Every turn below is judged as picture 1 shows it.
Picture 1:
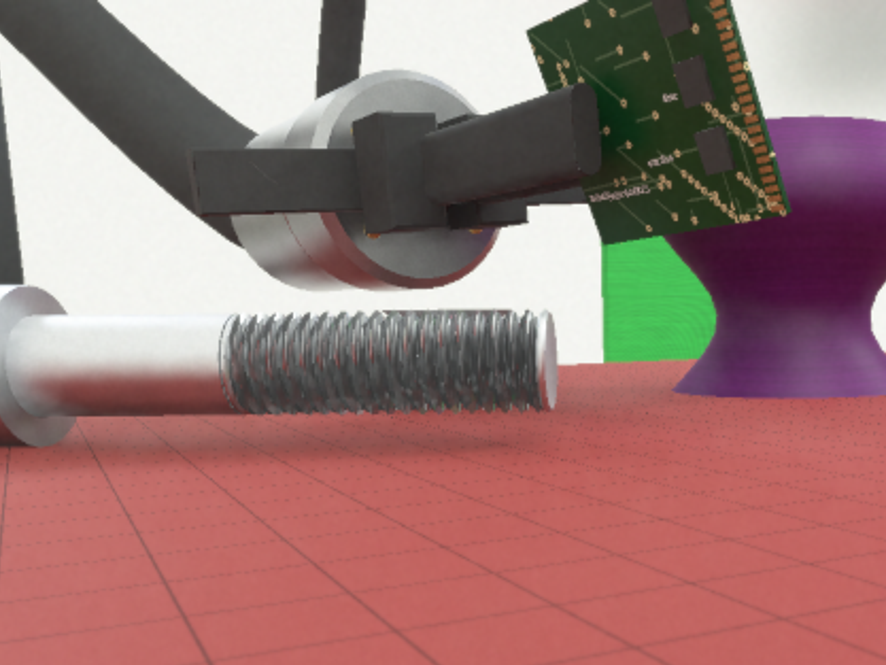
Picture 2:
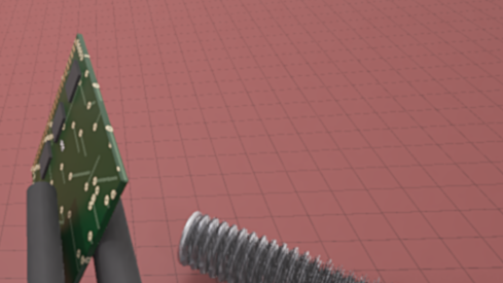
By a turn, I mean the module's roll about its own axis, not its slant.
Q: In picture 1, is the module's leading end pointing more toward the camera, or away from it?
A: toward

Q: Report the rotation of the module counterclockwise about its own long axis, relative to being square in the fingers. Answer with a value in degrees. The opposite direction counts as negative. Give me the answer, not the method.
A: 18

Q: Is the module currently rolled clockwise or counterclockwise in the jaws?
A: counterclockwise
